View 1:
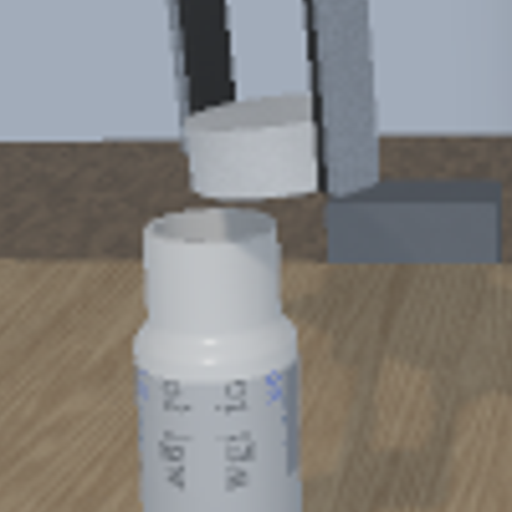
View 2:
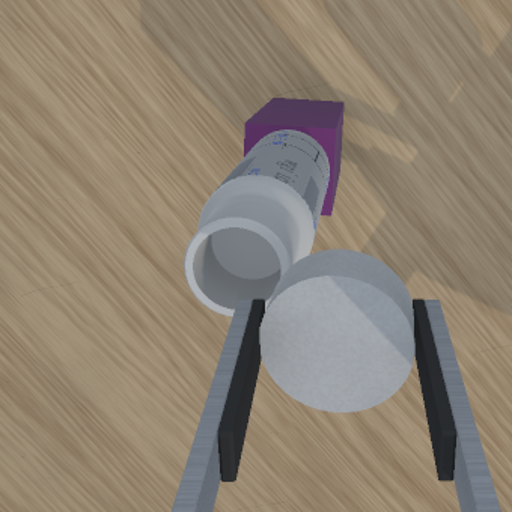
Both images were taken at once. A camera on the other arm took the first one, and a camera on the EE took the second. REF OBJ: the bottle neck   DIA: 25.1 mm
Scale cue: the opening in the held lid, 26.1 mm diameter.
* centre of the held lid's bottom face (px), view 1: (279, 177)
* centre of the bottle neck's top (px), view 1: (209, 224)
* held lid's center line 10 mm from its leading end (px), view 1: (272, 119)
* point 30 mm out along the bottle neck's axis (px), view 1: (197, 64)
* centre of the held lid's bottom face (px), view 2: (342, 313)
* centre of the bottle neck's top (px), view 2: (236, 269)
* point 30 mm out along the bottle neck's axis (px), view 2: (200, 339)
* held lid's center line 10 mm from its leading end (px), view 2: (336, 341)
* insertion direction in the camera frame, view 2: [0.04, -0.23, 0.97]
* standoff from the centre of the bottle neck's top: 13 mm
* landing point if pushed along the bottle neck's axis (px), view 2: (344, 285)
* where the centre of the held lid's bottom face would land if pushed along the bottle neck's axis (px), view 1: (283, 252)

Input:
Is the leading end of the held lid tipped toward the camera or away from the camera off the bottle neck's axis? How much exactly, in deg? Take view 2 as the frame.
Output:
toward, 3°

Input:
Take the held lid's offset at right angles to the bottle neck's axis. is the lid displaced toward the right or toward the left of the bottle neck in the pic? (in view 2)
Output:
toward the right

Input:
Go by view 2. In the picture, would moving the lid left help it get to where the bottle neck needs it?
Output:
Yes

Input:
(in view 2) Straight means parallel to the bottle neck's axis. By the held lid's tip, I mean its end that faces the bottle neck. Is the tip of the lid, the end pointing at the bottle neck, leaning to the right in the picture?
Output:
Yes
